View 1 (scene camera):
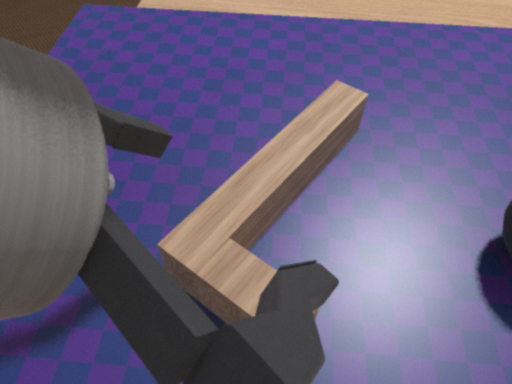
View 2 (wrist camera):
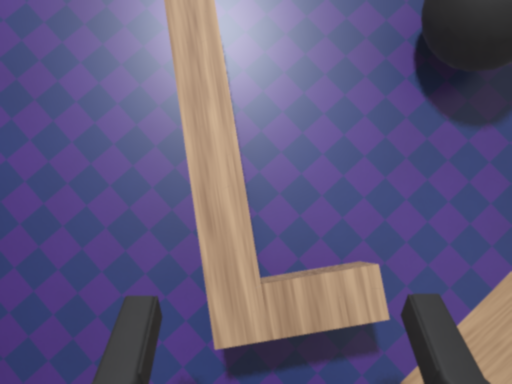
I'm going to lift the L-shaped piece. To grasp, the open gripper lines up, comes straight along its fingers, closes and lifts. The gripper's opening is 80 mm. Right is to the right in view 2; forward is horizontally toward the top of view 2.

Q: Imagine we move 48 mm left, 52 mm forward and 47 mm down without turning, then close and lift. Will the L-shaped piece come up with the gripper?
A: Yes.

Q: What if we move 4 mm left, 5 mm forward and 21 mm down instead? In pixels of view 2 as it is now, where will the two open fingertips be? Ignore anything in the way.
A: (161, 284) and (372, 283)

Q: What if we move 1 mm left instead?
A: (156, 306) and (400, 304)

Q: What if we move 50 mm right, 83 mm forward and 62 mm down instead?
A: (292, 117) and (449, 117)
